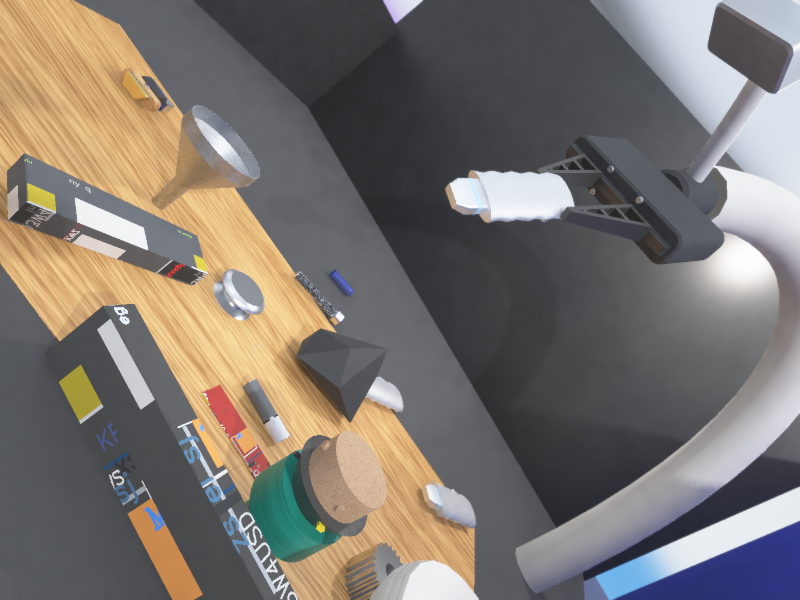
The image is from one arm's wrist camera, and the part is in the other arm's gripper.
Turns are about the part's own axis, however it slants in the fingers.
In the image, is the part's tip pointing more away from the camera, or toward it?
toward
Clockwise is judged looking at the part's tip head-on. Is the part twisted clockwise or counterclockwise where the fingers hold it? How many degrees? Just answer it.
clockwise, 15.6°
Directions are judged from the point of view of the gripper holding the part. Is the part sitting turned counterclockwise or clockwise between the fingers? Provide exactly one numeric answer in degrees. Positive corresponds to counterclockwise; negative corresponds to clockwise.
15.6
